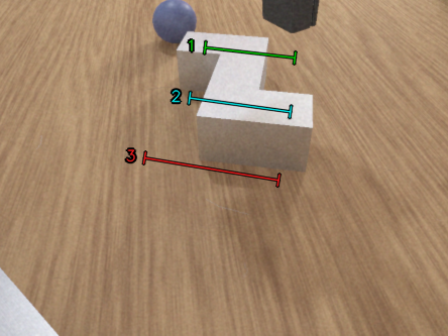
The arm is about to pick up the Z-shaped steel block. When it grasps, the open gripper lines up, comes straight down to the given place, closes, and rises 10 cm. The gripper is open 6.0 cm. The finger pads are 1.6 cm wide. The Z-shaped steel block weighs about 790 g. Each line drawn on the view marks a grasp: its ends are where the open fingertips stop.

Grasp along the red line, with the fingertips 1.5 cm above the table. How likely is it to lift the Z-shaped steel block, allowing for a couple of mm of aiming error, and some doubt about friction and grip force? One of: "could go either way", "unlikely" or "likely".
unlikely
